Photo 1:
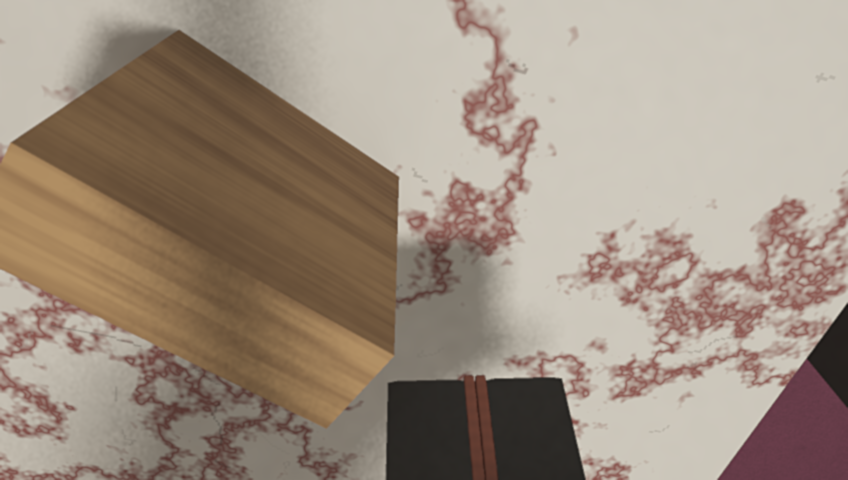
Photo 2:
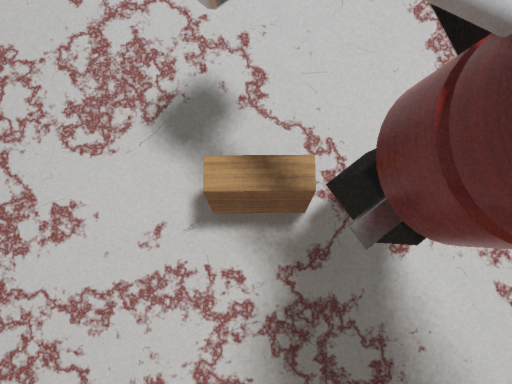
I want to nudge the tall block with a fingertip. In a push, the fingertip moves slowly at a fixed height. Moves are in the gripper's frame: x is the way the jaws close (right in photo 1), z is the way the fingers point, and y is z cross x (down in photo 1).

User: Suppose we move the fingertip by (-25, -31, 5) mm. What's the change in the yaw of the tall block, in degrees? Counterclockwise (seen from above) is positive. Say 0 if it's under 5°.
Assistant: 9

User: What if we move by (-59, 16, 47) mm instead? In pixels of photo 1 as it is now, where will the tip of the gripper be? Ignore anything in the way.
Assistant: (232, 299)

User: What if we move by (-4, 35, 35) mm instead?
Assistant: (441, 373)

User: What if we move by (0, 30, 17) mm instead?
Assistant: (461, 422)

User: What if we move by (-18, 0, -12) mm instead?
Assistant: (377, 472)

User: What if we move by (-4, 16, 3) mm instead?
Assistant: (448, 440)

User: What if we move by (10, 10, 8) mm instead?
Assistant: (514, 405)

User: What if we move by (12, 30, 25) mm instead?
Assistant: (506, 393)
